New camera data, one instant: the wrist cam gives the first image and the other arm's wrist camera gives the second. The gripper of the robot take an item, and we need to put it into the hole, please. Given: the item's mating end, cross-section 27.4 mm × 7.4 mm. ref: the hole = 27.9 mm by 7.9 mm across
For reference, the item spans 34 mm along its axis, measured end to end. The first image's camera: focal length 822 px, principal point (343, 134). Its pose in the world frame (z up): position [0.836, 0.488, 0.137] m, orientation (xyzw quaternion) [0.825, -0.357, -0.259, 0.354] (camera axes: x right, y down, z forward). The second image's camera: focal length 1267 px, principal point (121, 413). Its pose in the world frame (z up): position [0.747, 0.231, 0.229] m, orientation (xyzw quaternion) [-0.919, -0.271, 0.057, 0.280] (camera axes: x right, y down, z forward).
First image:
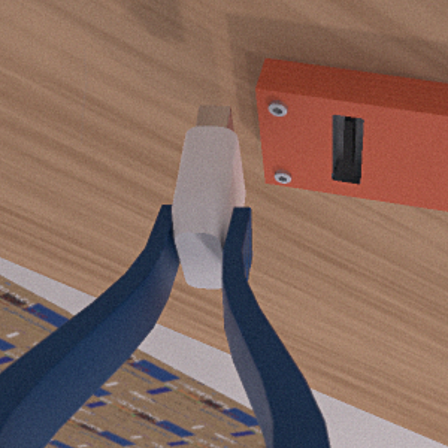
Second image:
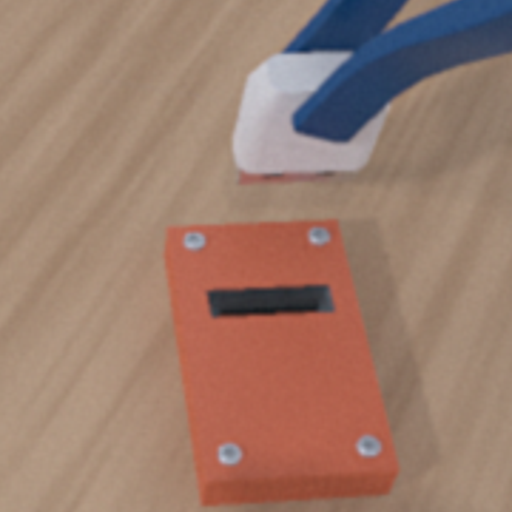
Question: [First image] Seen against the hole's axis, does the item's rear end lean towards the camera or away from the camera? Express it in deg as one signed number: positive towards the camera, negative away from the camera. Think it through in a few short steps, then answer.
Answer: Leading end at (220, 141)
30 mm back along its center line: (204, 247)
If it were straight, that would be at (184, 245)
The difference has a component of 2.4 px towards the camera
At about 2.15 px/mm, that's 2.4 / 2.15 = 1.1 mm
Its rear end leans asin(1.1 / 30) = 2° that way, so its leading end points away from the camera
Answer: 2
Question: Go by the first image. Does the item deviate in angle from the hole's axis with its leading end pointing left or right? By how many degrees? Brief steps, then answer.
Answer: Leading end at (220, 141)
30 mm back along its center line: (204, 247)
If it were straight, that would be at (184, 245)
The difference has a component of 19.7 px right
At about 4.53 px/mm, that's 19.7 / 4.53 = 4.3 mm
Its rear end leans asin(4.3 / 30) = 8° that way, so its leading end points left
Answer: Left, 8 degrees
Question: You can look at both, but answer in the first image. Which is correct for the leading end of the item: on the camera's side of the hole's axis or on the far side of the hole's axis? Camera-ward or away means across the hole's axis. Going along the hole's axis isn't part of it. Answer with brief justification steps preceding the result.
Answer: The first image: leading end at (220, 141), hole at (347, 151)
The second image: leading end at (294, 169), hole at (270, 300)
Let g be the gap along the axis, d the offset away from the first image's camera, and s the offset to the right in the first image
s ≈ -31.1 mm
In the first image it looks 4.3 mm out along the axis: 0.8 g + 0.6 d + 0.06 s = 4.3
In the second image it looks -1.7 mm across the axis (right is positive): -0.99 d + 0.14 s = -1.7
Solving: g = 9.7 mm, d = -2.7 mm
Answer: Camera's side
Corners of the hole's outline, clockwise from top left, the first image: (332, 114), (364, 118), (360, 184), (331, 180)
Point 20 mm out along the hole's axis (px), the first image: (332, 215)
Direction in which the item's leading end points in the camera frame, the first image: [0.03, -0.78, 0.63]
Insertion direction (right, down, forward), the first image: [0.18, -0.77, 0.61]
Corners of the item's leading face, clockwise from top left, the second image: (232, 158), (350, 154), (355, 181), (236, 185)
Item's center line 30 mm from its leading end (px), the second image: (321, 83)
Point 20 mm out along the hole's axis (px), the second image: (284, 241)
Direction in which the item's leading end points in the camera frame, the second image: [-0.07, 0.41, 0.91]
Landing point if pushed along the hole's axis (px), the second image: (287, 198)
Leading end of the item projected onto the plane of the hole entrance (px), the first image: (230, 112)
